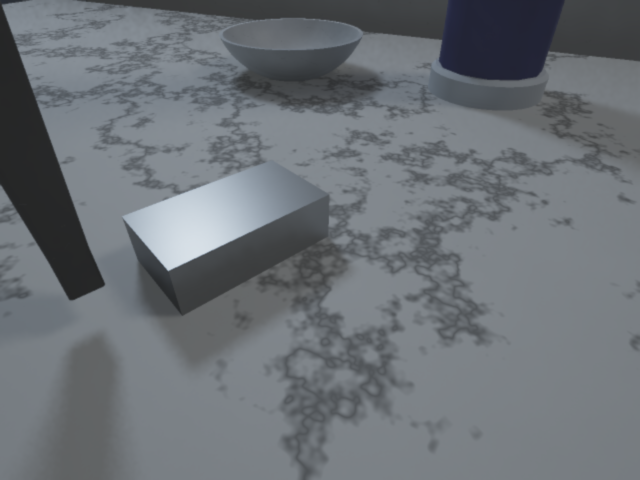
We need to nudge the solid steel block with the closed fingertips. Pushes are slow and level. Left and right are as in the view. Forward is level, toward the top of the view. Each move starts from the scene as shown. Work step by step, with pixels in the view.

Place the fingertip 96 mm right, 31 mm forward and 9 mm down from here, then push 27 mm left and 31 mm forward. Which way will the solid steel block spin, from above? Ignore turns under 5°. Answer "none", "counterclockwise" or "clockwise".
Center of mass: (233, 227)
Path: (359, 243) to (297, 200)
Looking along the push, its line passes 35 mm right of the center of mass.
Pushing on the right turns it counterclockwise.
Answer: counterclockwise

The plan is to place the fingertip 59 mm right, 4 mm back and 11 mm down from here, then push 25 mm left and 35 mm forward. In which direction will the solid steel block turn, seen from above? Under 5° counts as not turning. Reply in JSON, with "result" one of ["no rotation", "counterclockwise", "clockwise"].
Center of mass: (233, 227)
Path: (260, 310) to (208, 245)
Looking along the push, its line passes 11 mm left of the center of mass.
Pushing on the left turns it clockwise.
Answer: {"result": "clockwise"}

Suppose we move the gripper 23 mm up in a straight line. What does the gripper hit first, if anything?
Path of the gripper's tip: (80, 279) to (52, 223)
Height above the table: 17 mm to 40 mm
Nothing is in the way.
Answer: Nothing

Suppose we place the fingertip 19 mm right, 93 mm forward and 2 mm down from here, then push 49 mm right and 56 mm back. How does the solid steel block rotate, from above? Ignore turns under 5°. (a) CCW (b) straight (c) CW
Center of mass: (233, 227)
Path: (203, 157) to (293, 220)
Looking along the push, its line passes 19 mm left of the center of mass.
Pushing on the left turns it clockwise.
Answer: c

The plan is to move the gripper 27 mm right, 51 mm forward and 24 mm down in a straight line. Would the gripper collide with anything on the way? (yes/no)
Path of the gripper's tip: (80, 279) to (208, 240)
Height above the table: 17 mm to -7 mm
After 19 mm, a finger hits the solid steel block at (125, 220).
Answer: yes
